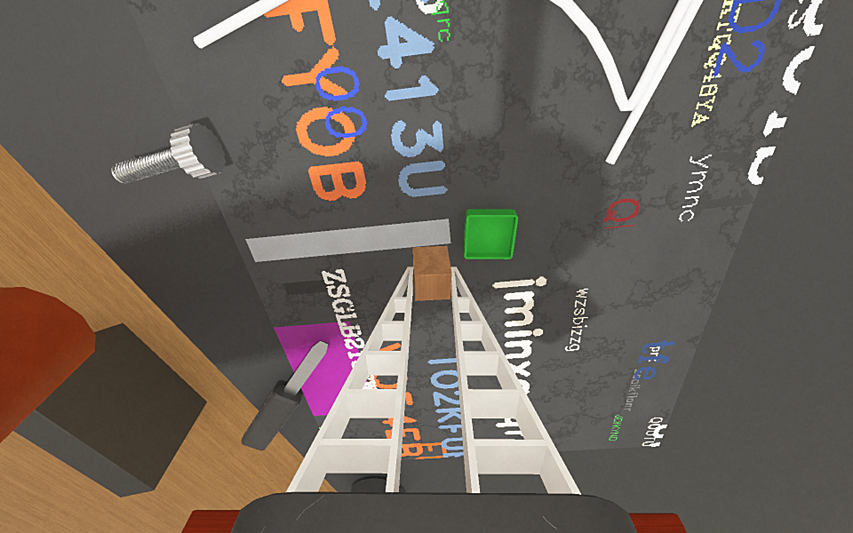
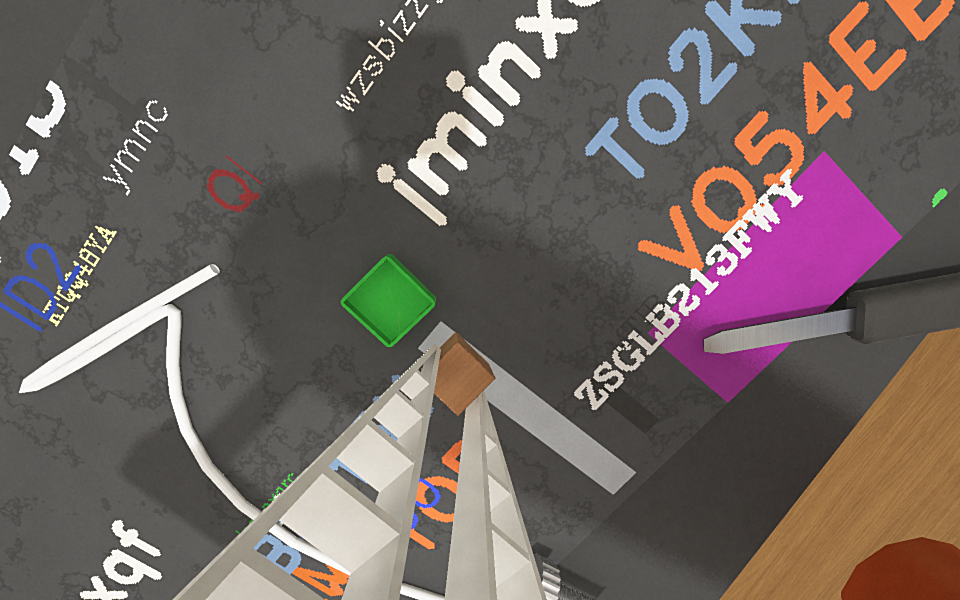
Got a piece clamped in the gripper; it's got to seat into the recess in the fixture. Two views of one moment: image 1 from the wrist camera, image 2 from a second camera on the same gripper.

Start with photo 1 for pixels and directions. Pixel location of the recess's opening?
[490, 237]
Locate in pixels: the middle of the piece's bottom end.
[429, 259]
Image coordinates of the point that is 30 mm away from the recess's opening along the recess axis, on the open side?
[498, 267]
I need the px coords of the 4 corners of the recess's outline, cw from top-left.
[469, 217], [515, 217], [510, 257], [466, 257]
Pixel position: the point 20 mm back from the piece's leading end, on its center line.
[432, 285]
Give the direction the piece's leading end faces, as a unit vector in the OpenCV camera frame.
[-0.07, -0.67, 0.74]
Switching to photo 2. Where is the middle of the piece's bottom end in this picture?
[455, 363]
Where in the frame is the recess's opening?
[388, 303]
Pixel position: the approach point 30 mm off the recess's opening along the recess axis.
[371, 326]
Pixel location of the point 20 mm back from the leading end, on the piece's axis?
[457, 377]
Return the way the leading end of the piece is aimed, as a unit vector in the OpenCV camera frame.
[-0.09, -0.08, 0.99]
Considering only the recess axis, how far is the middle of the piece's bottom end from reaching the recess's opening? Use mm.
14.0 mm
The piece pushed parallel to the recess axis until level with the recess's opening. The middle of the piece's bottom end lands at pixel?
[456, 350]
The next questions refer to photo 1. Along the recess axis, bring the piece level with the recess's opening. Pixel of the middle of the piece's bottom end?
[429, 246]
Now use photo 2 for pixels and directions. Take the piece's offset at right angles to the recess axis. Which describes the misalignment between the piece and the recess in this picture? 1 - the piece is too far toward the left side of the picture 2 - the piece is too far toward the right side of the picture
2
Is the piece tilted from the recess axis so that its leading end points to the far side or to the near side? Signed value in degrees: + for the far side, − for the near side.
10
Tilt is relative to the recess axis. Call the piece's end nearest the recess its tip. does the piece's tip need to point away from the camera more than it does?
no
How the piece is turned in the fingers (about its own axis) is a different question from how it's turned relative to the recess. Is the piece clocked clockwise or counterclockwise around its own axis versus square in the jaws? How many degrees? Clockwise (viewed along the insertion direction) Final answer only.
0°
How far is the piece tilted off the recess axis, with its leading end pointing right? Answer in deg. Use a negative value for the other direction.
0
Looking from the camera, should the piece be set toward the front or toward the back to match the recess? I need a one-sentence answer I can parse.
It should be set toward the front.
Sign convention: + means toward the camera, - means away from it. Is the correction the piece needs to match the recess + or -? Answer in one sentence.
The correction is +.
